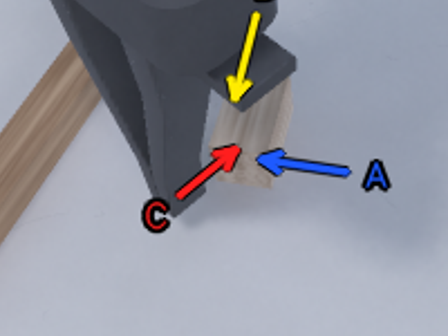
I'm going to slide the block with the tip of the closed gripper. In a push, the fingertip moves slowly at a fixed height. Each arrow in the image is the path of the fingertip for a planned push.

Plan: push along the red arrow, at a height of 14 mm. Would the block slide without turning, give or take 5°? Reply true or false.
true
